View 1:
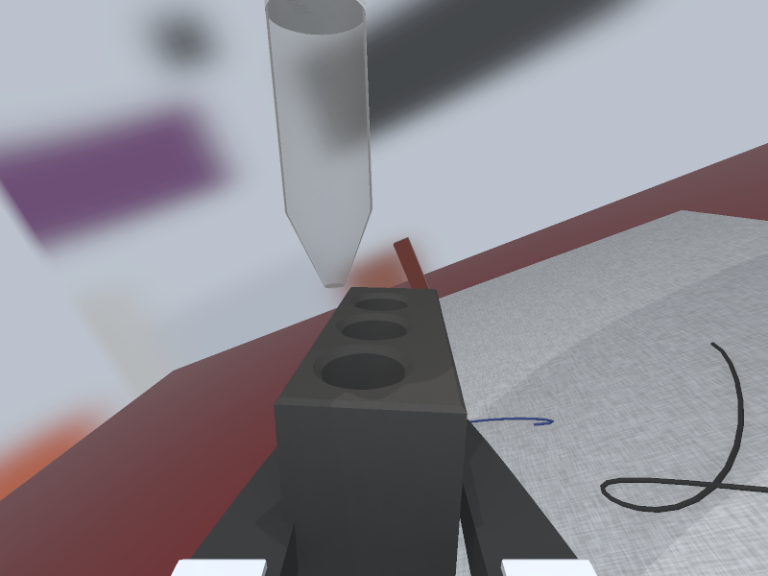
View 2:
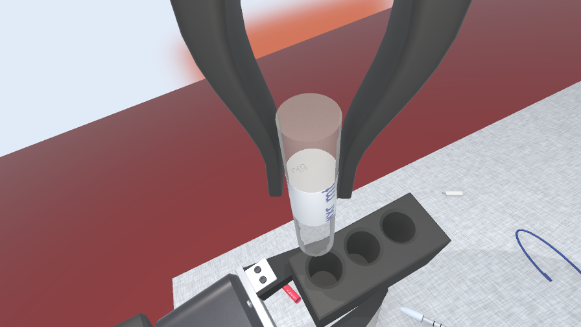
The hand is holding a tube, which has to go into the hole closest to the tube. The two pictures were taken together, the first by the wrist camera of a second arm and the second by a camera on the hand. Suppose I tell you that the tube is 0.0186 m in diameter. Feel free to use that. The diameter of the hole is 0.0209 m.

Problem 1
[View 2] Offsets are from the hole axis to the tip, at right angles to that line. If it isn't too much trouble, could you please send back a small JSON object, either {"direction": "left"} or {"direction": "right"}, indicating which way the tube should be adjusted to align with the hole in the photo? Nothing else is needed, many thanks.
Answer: {"direction": "right"}
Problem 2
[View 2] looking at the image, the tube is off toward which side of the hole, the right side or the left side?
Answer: the left side
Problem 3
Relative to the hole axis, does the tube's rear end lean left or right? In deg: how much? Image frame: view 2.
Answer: 2° left
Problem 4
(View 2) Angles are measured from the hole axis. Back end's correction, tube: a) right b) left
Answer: a
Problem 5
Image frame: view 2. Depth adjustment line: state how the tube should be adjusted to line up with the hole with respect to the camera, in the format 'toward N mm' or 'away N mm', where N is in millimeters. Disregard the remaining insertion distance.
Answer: toward 3.2 mm
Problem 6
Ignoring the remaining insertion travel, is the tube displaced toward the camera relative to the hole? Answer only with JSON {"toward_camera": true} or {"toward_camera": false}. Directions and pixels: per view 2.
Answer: {"toward_camera": false}
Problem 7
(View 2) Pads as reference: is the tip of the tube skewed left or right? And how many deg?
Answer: 3° right
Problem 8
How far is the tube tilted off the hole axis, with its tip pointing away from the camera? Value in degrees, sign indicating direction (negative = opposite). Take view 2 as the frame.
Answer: -1
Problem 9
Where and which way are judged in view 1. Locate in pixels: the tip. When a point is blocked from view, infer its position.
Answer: [334, 285]
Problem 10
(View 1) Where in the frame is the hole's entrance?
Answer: [363, 363]
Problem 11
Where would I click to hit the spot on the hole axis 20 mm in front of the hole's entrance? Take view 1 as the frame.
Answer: [362, 285]
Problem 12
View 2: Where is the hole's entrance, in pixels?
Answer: [325, 267]
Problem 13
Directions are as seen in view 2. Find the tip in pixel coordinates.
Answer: [316, 250]
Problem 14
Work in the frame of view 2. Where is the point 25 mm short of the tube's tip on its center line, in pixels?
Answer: [315, 232]
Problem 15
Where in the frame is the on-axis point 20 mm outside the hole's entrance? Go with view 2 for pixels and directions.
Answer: [326, 257]
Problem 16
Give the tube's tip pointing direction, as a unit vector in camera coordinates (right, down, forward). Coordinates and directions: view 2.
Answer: [0.09, 0.58, 0.81]
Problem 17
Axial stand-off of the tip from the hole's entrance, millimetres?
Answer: 20.7 mm
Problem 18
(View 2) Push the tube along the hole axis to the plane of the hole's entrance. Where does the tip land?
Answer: [315, 261]
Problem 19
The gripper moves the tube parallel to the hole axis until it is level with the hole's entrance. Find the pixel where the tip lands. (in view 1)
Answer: [336, 368]
